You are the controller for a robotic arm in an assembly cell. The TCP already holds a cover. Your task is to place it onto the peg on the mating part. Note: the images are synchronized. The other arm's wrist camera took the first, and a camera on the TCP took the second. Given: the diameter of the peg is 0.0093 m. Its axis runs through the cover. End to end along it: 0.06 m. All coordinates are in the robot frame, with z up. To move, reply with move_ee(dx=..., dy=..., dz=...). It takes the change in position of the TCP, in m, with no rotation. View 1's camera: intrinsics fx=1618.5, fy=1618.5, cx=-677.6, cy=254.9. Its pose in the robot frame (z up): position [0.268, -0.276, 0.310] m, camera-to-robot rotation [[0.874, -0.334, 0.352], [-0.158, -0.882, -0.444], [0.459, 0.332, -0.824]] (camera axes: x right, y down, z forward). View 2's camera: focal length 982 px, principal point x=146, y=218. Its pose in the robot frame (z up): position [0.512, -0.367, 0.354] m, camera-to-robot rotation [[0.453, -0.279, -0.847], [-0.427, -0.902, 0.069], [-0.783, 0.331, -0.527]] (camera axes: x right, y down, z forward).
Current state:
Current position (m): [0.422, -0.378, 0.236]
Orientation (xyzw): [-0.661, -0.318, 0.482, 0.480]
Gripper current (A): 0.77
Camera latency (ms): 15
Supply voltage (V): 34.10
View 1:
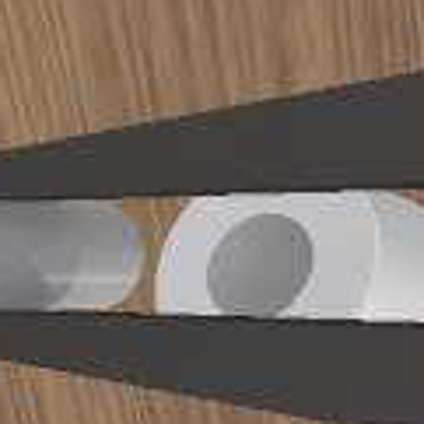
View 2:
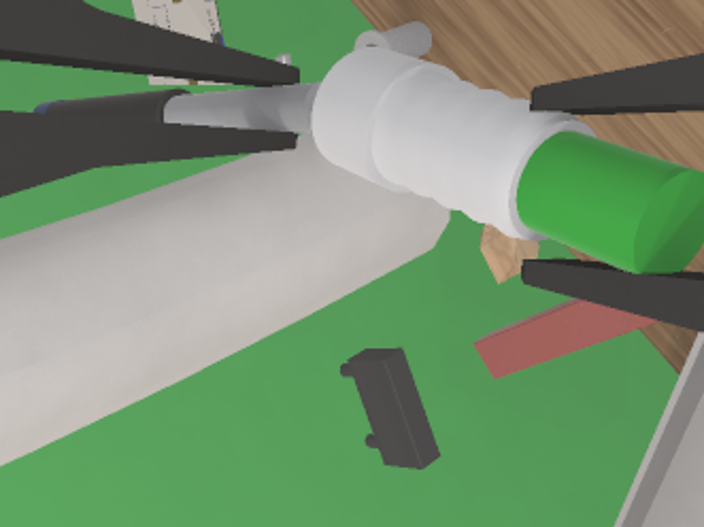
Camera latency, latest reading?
15 ms
